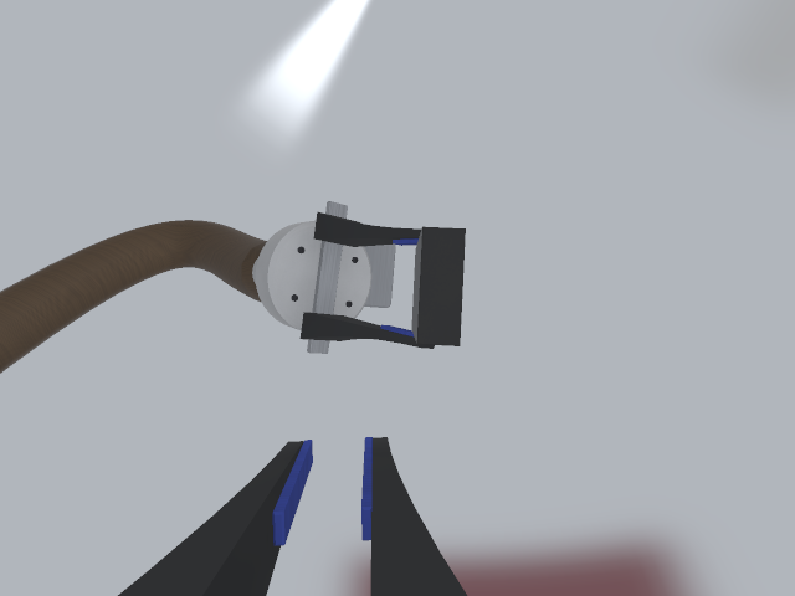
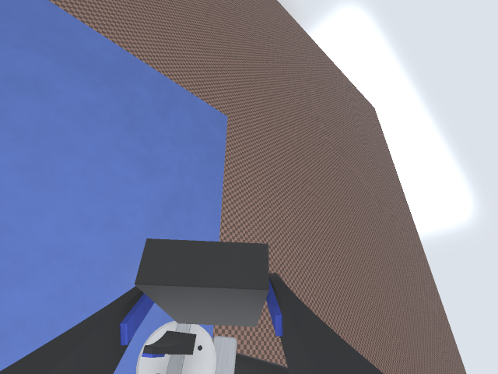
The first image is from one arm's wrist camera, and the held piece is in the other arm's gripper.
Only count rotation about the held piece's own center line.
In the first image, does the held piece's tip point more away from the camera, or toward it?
Toward
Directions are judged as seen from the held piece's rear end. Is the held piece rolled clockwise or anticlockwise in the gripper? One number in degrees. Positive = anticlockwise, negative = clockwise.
-5
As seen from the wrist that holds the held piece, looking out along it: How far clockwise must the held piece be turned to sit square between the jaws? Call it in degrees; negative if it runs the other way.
-5
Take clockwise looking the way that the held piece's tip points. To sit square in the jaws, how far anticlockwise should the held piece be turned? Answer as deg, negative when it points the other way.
+5
